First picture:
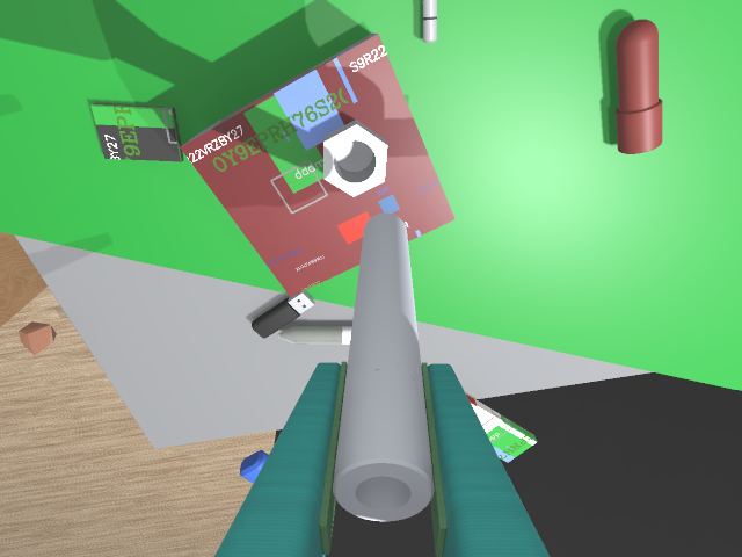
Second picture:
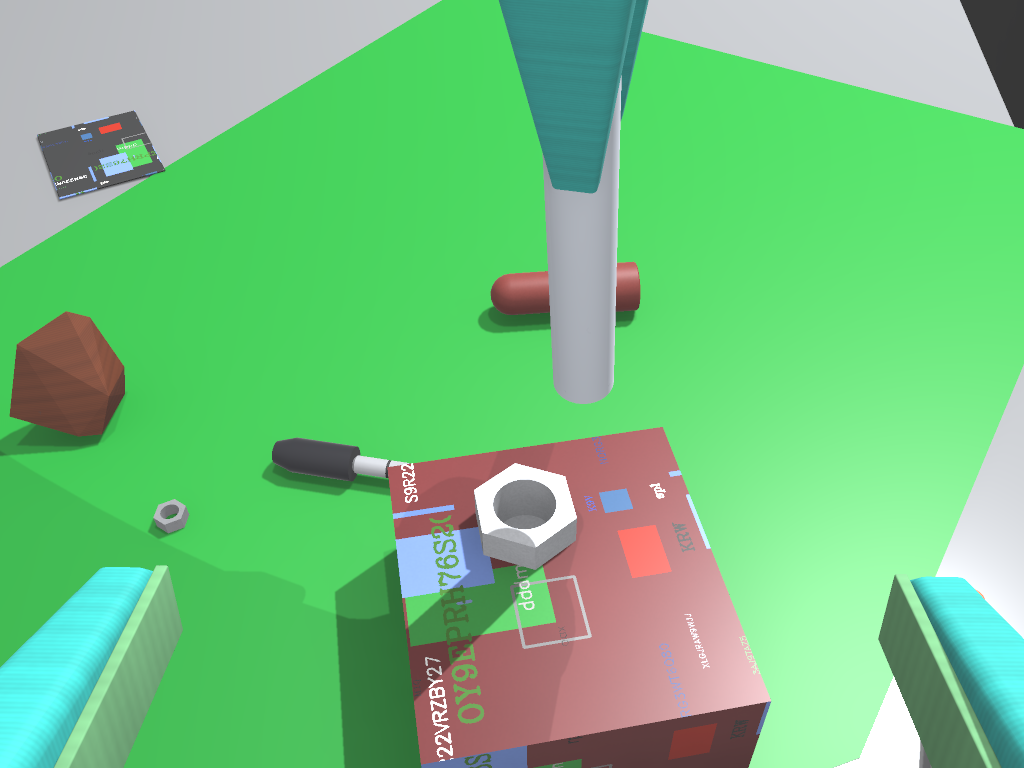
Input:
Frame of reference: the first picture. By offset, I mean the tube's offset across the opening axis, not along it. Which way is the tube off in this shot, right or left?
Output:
It's off to the right.
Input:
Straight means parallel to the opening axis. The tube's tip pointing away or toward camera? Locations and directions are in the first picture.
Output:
away
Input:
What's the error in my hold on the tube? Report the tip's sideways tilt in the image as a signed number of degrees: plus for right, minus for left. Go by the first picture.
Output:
5°
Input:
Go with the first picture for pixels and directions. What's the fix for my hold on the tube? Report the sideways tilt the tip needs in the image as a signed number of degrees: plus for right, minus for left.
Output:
-5°
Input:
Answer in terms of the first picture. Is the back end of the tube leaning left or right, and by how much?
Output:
Left, 5°
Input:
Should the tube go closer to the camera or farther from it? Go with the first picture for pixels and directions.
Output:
Closer
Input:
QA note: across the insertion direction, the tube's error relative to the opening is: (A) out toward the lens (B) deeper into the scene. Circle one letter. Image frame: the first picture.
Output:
B
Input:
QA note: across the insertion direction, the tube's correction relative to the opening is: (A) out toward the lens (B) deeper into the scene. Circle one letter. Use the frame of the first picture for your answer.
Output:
A
